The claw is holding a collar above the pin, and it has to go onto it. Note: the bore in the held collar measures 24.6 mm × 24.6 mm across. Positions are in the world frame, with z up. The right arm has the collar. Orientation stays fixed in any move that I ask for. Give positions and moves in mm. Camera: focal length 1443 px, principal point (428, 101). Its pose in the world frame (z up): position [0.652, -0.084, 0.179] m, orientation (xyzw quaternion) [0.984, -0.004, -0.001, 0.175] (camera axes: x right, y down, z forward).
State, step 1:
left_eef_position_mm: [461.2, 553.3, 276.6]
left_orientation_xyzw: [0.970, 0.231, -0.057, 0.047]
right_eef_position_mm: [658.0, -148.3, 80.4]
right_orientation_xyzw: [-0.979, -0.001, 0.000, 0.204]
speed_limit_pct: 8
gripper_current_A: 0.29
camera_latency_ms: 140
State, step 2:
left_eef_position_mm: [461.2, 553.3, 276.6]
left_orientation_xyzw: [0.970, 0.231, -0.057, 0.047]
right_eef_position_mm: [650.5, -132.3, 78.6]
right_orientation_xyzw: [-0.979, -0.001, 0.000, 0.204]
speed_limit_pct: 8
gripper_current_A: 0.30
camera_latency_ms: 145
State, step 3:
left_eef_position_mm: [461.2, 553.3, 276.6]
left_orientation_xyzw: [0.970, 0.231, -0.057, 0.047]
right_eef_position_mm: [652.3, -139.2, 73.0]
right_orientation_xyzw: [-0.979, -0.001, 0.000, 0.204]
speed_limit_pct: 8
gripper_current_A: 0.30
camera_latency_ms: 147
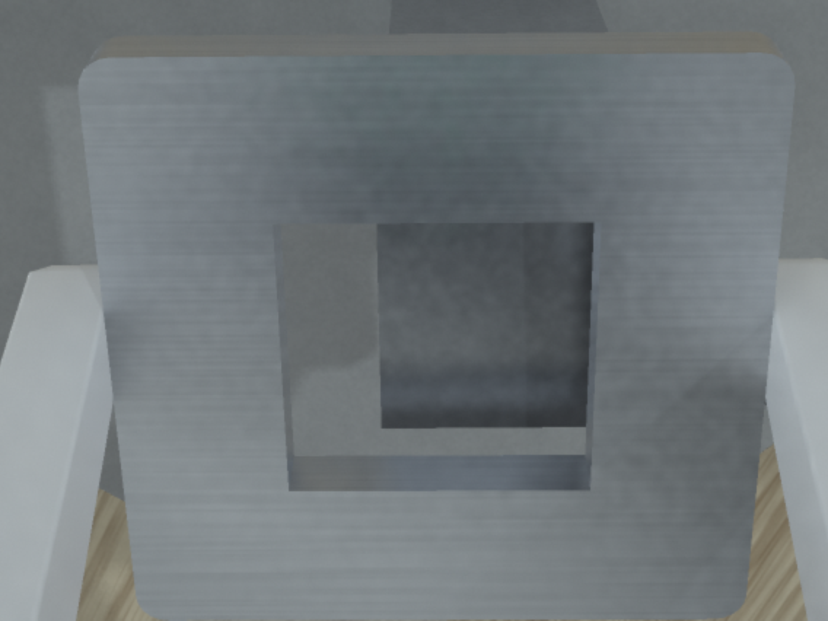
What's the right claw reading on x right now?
652.3 mm
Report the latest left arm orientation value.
[0.970, 0.231, -0.057, 0.047]
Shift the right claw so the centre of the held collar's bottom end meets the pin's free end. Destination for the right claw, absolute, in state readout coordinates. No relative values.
[659.0, -139.6, 68.4]
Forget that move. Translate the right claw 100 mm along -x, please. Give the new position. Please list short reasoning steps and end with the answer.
Now at [652.3, -139.2, 73.0]
Move by [-100.0, 0.0, 0.0]
x: 652.3 - 100.0 = 552.3
y: -139.2 + 0.0 = -139.2
z: 73.0 + 0.0 = 73.0
=> [552.3, -139.2, 73.0]
